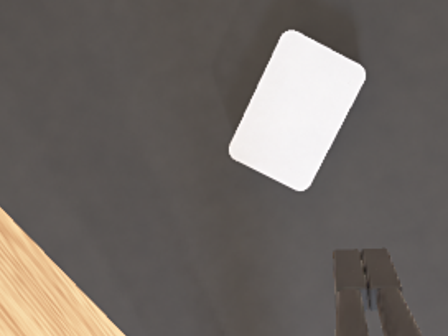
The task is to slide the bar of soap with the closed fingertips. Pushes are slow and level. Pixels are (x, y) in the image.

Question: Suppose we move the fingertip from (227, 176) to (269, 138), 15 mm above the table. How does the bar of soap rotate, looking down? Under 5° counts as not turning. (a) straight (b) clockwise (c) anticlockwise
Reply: a
